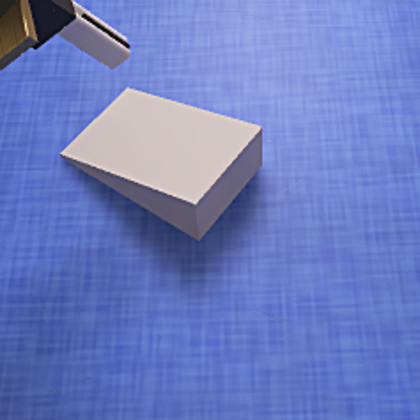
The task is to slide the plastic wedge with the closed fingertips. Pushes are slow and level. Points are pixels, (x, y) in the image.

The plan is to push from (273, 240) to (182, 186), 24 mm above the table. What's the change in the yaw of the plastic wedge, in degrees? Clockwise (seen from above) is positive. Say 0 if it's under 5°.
24

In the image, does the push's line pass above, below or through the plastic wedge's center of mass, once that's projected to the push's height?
Below it

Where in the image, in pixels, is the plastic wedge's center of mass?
(178, 159)

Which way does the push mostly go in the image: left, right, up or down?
left
